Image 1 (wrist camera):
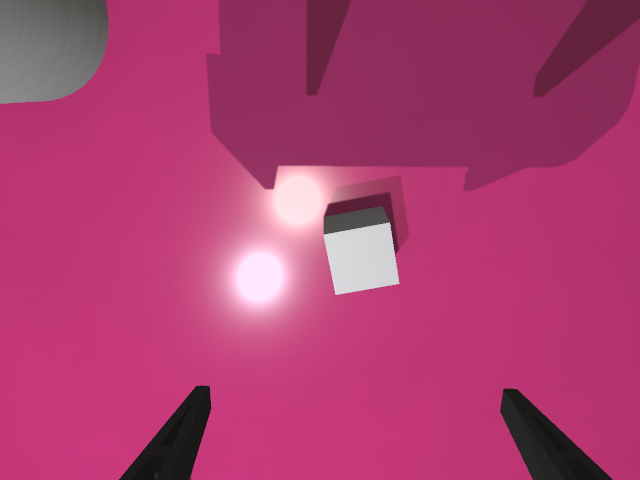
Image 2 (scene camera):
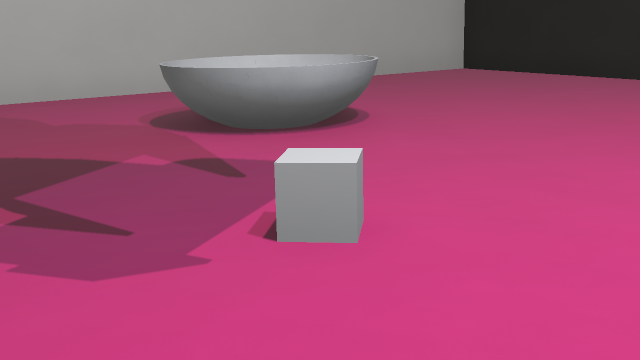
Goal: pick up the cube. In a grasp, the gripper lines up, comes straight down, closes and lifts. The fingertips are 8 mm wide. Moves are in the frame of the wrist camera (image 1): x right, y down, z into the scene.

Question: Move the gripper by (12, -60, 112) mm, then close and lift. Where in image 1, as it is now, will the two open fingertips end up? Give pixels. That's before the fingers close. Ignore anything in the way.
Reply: (281, 211) and (442, 212)

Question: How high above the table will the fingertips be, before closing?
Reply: 17 mm

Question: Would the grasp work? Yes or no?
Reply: No
